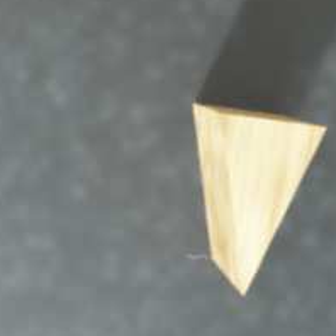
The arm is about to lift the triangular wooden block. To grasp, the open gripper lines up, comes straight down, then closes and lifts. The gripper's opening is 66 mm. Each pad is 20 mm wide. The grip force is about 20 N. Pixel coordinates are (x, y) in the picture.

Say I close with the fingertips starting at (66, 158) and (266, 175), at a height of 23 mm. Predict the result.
A finger hits the triangular wooden block on the way in.
